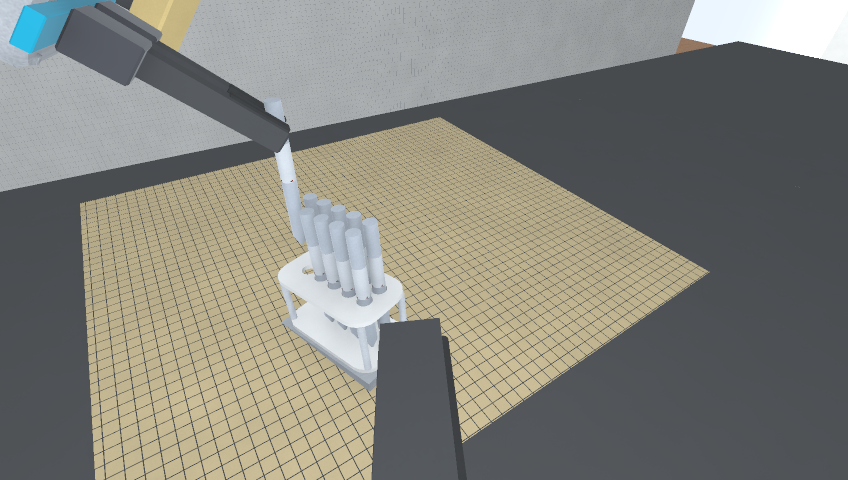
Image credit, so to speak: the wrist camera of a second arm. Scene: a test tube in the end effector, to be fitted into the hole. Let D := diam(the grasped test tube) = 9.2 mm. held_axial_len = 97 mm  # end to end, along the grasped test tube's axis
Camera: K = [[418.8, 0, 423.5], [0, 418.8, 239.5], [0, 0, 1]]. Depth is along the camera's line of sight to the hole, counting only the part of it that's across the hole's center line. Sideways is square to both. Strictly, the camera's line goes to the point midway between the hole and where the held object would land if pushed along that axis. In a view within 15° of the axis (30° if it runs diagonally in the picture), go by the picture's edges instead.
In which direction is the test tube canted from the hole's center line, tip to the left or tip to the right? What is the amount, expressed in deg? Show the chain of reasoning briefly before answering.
Tip at [302, 243]
50 mm back along its center line: [288, 177]
If it were straight, that would be at [284, 177]
The difference has a component of 3.2 px to the right
At about 1.7 px/mm, that's 3.2 / 1.7 = 1.9 mm
Its back end leans asin(1.9 / 50) = 2° that way, so its tip points to the left
So: 2° left
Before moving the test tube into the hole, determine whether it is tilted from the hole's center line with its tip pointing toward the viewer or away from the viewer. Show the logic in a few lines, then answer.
Tip at [302, 243]
50 mm back along its center line: [288, 177]
If it were straight, that would be at [284, 177]
The difference has a component of 0.9 px toward the viewer
At about 0.69 px/mm, that's 0.9 / 0.69 = 1.3 mm
Its back end leans asin(1.3 / 50) = 1° that way, so its tip points away from the viewer
So: away
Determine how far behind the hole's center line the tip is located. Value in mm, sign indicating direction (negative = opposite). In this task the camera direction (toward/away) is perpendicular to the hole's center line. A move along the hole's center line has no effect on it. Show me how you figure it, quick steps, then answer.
Tip at [302, 243], hole at [309, 269]
Gap along the axis ≈ 24.6 mm
Pushed straight in, it lands at [309, 271]
Its miss has a component of 2.2 px toward the viewer
Scale that way ≈ 0.83 px/mm
Offset = 2.2 / 0.83 = 2.7 mm
So: -2.7
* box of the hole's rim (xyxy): [301, 264, 316, 274]
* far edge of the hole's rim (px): [308, 265]
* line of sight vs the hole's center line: 54°
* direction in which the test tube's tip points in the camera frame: [0.00, 0.81, 0.58]
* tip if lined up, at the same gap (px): [302, 241]
